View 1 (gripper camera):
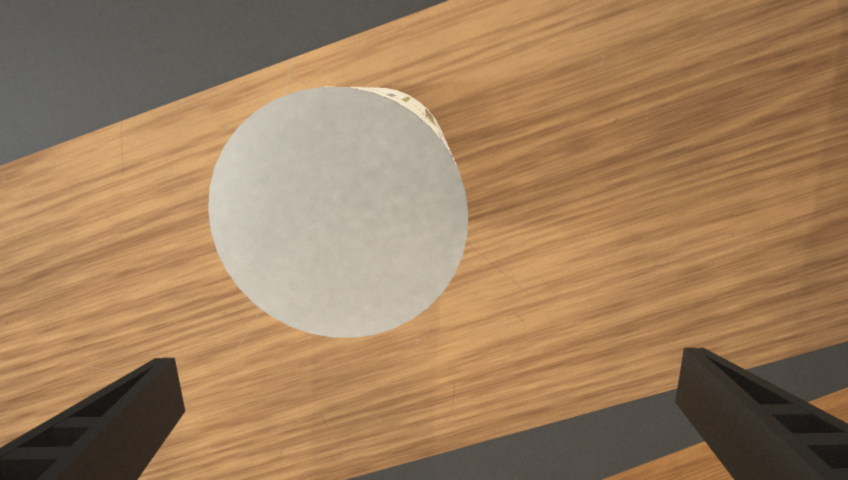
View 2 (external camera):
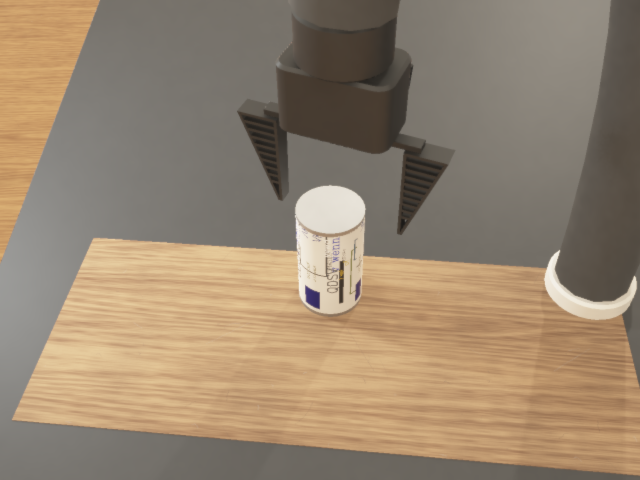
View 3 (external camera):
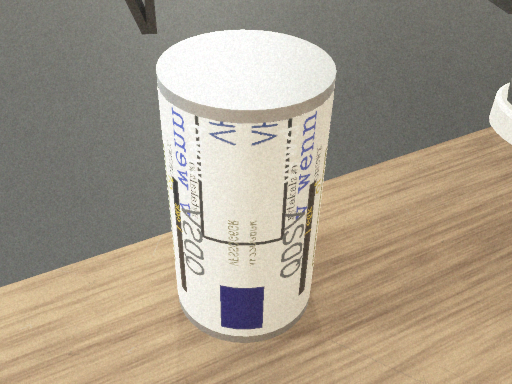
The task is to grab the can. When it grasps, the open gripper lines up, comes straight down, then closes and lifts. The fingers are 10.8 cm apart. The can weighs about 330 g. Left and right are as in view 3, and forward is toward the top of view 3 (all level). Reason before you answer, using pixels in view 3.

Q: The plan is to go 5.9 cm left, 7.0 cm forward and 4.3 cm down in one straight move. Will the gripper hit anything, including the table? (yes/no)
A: Path of the gripper's tip: (335, 14) to (175, 48)
Height above the table: 15.0 cm to 10.7 cm
Nothing is in the way.
Answer: no
